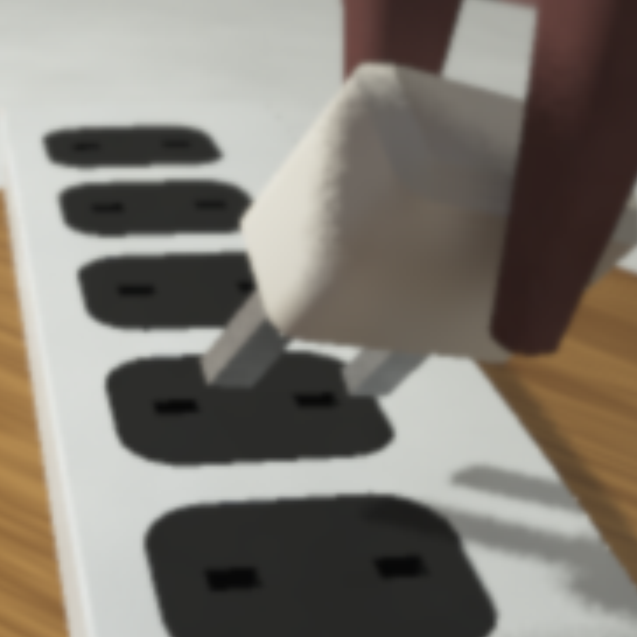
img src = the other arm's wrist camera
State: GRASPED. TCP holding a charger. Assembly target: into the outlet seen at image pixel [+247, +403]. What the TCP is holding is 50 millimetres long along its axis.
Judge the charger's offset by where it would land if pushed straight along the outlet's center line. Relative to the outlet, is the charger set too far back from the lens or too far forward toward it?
Too far forward toward the lens, 20.3 mm.
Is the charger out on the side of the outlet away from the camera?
No
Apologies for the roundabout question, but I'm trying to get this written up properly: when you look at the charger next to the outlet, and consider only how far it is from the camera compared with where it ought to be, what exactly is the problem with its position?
It's too close to the camera
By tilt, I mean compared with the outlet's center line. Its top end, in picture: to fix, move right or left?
left
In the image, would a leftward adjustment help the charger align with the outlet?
Yes
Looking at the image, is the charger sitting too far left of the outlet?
No
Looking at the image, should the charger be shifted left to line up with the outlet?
Yes
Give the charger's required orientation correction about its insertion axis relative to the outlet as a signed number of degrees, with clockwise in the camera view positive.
10.1°
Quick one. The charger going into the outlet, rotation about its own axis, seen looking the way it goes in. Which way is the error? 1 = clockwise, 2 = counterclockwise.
2
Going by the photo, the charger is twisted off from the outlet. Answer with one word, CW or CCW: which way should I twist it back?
CW
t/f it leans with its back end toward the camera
true
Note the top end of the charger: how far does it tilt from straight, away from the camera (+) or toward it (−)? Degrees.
-23.1°
